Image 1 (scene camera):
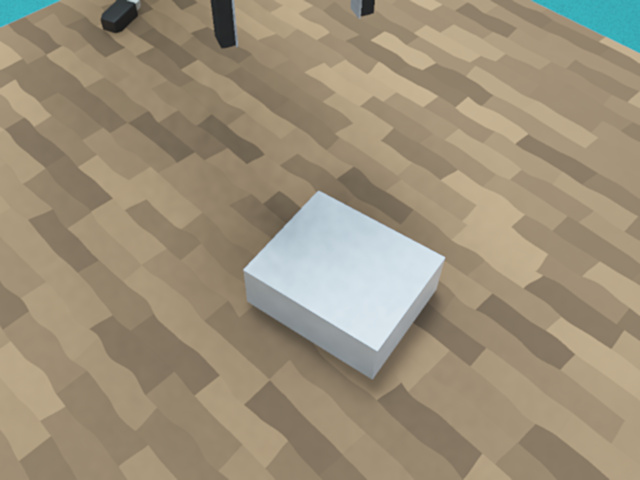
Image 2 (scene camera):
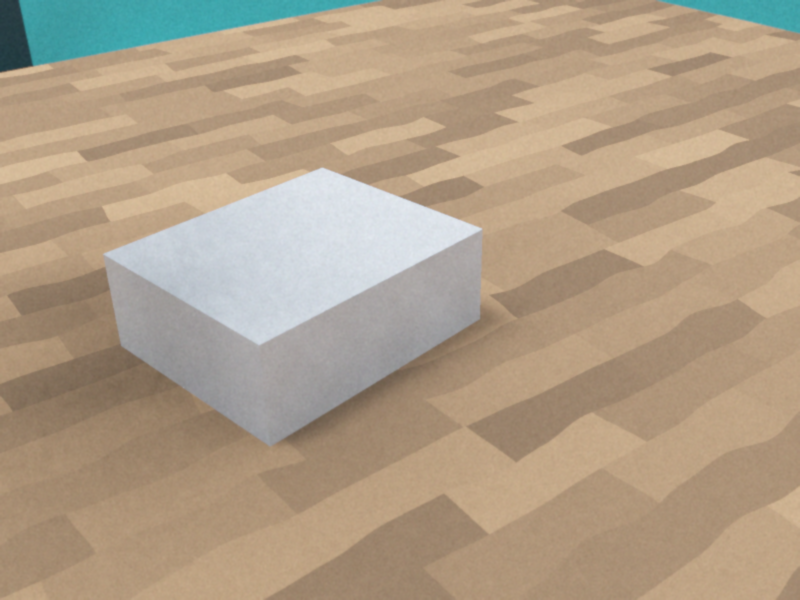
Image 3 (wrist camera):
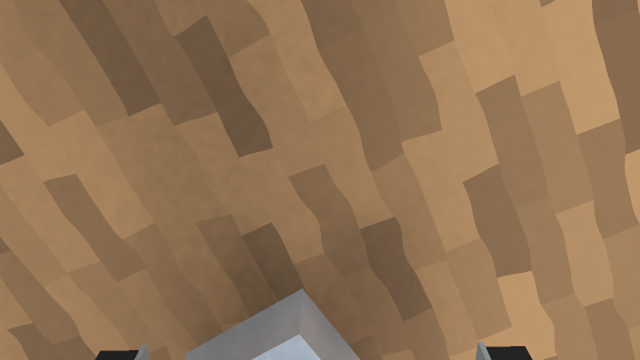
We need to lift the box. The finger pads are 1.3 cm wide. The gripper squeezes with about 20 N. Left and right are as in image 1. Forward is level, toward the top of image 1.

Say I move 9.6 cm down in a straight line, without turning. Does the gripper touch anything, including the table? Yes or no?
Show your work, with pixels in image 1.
Path of the gripper's tip: (296, 27) to (297, 139)
Height above the table: 11.9 cm to 2.3 cm
Nothing is in the way.
Answer: No
